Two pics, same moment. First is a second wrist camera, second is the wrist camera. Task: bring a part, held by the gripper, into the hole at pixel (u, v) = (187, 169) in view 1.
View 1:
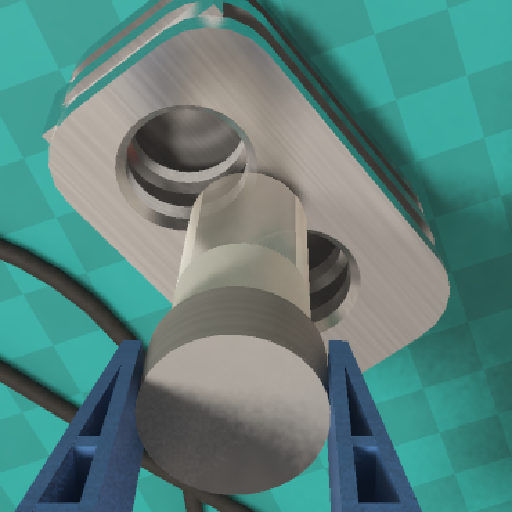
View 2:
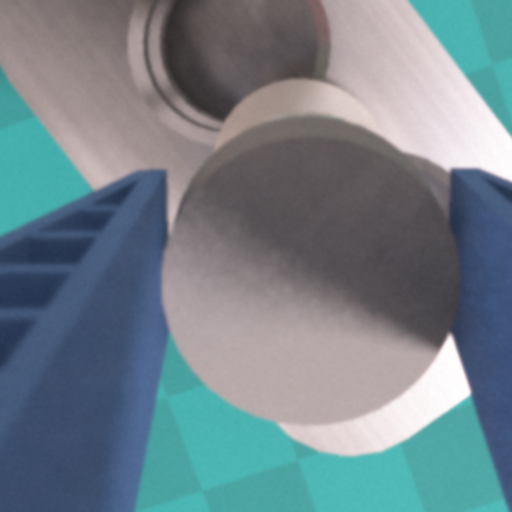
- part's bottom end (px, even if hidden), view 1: [248, 224]
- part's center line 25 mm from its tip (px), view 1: [243, 280]
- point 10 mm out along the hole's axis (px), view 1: [186, 192]
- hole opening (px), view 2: [385, 250]
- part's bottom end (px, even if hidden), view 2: [299, 164]
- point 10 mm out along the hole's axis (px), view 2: [386, 261]
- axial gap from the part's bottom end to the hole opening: 1 mm
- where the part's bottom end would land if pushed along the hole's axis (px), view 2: [299, 163]
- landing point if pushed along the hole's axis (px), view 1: [248, 221]
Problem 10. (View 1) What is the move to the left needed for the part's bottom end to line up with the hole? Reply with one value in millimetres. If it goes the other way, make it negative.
+13
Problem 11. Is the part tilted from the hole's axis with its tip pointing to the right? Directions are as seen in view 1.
yes
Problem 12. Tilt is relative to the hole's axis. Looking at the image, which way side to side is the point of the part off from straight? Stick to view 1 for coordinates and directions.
Right
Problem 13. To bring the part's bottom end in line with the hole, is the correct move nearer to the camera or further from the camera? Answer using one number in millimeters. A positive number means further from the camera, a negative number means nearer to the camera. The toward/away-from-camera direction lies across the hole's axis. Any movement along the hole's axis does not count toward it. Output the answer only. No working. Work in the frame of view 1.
-13
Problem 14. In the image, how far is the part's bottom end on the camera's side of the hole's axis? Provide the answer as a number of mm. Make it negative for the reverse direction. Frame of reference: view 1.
-13
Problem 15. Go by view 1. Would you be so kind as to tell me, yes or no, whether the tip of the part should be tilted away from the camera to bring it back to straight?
No
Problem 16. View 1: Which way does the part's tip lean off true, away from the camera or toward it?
Away
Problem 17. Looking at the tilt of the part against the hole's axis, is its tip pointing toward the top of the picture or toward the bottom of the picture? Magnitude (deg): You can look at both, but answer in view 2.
5° up
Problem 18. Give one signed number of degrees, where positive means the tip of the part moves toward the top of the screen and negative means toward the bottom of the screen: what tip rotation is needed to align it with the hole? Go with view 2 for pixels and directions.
-5
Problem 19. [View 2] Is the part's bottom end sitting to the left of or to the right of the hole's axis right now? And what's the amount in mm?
13 mm left
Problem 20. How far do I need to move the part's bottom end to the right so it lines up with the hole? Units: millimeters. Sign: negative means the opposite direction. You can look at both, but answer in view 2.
+13
